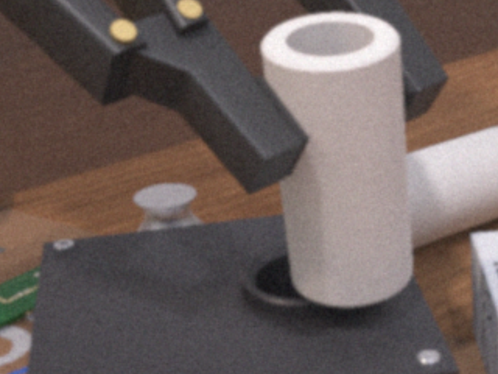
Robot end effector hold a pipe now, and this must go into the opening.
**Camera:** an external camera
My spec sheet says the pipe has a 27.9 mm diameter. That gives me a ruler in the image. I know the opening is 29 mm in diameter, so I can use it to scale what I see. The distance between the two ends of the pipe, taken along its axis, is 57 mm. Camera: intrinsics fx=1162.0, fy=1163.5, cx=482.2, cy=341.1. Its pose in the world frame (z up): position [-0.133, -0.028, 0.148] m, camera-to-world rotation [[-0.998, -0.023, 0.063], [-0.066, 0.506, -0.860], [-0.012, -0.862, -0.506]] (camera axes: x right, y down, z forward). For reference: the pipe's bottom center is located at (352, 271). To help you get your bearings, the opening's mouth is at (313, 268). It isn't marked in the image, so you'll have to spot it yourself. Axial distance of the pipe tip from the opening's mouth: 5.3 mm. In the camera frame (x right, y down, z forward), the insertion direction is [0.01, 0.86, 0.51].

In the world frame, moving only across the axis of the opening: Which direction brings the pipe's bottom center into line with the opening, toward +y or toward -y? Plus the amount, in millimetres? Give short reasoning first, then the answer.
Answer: Move to the right ≈ -9.1 mm, along [-0.98, -0.21, 0.00]
Move away from the viewer ≈ 13.6 mm, along [0.21, -0.98, 0.00]
y: -9.1 × -0.21 + 13.6 × -0.98 = -11.4 mm
Final answer: -y, 11.4 mm

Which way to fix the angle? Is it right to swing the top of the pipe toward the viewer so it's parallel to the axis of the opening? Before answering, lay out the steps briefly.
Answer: Bottom at (352, 271)
50 mm back along its center line: (333, 69)
If it were straight, that would be at (336, 59)
The difference has a component of 8.6 px toward the viewer
At about 1.43 px/mm, that's 8.6 / 1.43 = 6.0 mm
Its top leans asin(6.0 / 50) = 7° that way, so its bottom points away from the viewer
Final answer: no

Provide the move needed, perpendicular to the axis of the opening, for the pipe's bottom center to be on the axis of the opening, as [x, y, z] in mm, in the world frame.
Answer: [11.8, -11.4, 0.0]

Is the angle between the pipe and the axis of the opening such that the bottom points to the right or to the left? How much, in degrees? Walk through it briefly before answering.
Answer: Bottom at (352, 271)
50 mm back along its center line: (333, 69)
If it were straight, that would be at (336, 59)
The difference has a component of 4.4 px to the left
At about 4.82 px/mm, that's 4.4 / 4.82 = 0.9 mm
Its top leans asin(0.9 / 50) = 1° that way, so its bottom points to the right
Final answer: right, 1 degree

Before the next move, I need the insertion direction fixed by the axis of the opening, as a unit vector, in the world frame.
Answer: [0.00, 0.00, -1.00]

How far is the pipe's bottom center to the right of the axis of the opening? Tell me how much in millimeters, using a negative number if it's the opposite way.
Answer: +9.1

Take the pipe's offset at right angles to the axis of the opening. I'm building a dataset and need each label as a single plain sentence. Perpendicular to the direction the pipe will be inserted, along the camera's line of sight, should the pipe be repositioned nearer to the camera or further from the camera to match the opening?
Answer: It should be repositioned further from the camera.

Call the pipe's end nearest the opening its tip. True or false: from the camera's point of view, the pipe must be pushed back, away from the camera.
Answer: True

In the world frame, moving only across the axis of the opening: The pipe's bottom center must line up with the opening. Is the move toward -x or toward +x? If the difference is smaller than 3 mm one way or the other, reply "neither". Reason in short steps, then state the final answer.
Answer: Move to the right ≈ -9.1 mm, along [-0.98, -0.21, 0.00]
Move away from the viewer ≈ 13.6 mm, along [0.21, -0.98, 0.00]
x: -9.1 × -0.98 + 13.6 × 0.21 = 11.8 mm
Final answer: +x
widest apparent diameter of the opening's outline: 119 px
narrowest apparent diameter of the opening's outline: 53 px
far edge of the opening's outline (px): (312, 242)
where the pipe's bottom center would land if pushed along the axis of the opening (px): (354, 291)
